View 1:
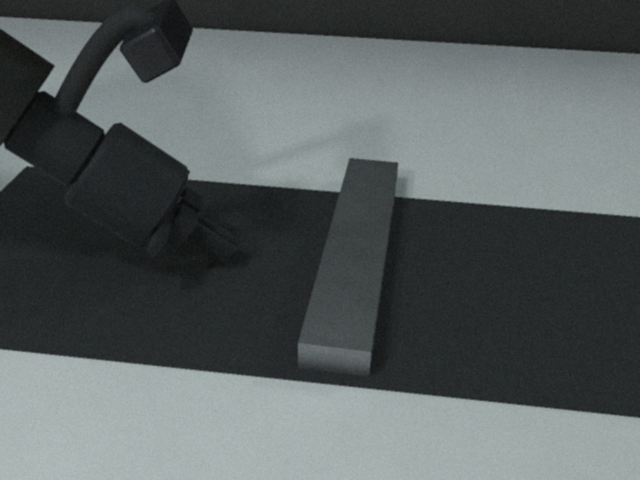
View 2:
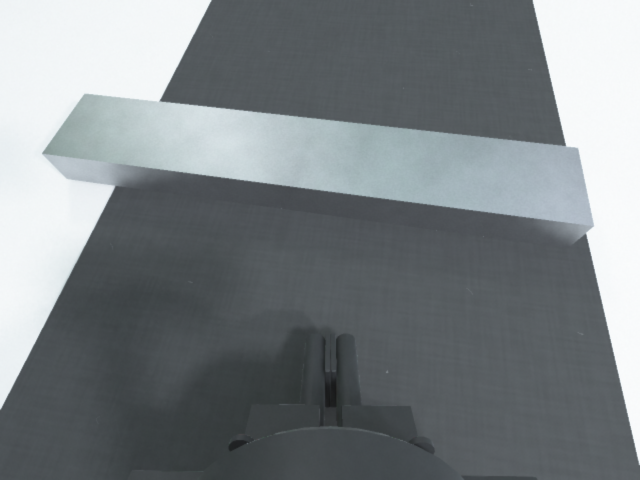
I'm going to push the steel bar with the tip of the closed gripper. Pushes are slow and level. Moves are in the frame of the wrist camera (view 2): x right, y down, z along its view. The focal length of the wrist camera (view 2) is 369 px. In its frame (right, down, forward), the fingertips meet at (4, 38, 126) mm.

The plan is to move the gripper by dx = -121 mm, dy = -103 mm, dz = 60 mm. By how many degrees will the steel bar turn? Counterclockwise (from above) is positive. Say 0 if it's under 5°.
-13

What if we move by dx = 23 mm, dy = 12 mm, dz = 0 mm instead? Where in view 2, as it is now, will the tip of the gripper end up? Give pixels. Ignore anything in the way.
(397, 385)

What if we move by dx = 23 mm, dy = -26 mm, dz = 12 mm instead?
(391, 270)

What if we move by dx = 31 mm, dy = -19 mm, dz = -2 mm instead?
(422, 295)
